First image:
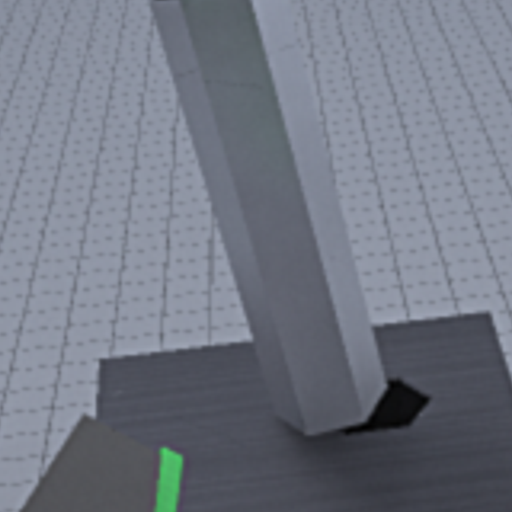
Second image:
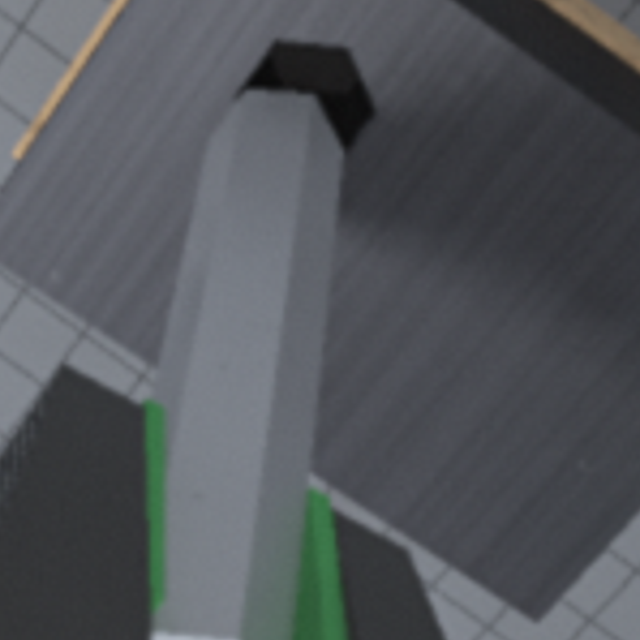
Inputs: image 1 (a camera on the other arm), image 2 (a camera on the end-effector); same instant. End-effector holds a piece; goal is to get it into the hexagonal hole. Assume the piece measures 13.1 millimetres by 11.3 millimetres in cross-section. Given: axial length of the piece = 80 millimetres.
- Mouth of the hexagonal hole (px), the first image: [372, 404]
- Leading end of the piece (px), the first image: [331, 400]
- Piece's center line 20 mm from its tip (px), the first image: [289, 251]
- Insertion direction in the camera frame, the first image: [0.09, 0.83, 0.56]
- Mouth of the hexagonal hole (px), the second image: [305, 105]
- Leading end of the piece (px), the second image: [275, 145]
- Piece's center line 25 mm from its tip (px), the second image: [254, 276]
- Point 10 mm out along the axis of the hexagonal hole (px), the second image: [298, 135]
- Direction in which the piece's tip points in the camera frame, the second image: [0.10, -0.57, 0.82]
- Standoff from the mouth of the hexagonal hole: 1.1 mm
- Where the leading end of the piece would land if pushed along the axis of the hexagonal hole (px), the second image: [276, 142]
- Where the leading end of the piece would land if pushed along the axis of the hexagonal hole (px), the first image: [332, 408]
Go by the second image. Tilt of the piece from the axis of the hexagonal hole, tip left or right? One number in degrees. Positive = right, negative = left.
-2.3
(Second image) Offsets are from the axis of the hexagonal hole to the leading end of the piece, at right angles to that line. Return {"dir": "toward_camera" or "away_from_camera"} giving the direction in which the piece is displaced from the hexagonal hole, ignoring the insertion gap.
{"dir": "away_from_camera"}
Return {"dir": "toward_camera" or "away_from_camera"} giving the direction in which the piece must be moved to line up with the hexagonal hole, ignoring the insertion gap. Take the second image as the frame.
{"dir": "toward_camera"}
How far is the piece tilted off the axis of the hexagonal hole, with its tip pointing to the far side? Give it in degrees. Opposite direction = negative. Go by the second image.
-9.1
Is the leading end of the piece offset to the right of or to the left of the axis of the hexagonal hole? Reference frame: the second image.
Left
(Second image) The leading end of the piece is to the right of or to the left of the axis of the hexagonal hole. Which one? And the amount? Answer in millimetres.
1.8 mm left
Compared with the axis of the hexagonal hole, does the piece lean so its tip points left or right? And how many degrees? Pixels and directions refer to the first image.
7.4° right
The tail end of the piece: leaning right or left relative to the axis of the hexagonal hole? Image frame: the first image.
Left
